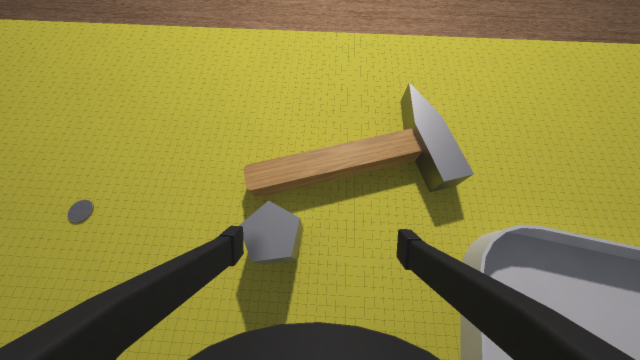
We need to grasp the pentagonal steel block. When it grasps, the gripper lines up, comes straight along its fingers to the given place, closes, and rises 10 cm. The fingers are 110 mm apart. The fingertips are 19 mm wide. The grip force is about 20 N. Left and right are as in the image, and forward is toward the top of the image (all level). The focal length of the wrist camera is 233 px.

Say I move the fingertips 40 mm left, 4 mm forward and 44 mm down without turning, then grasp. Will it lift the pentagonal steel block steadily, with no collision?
Yes.

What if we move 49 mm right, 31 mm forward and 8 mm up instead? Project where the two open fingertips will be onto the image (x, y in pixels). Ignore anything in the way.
[311, 195] and [460, 198]

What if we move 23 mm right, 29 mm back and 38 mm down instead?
[281, 282] and [415, 285]

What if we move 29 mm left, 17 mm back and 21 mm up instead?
[181, 263] and [363, 267]

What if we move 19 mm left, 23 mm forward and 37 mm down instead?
[238, 219] and [360, 222]
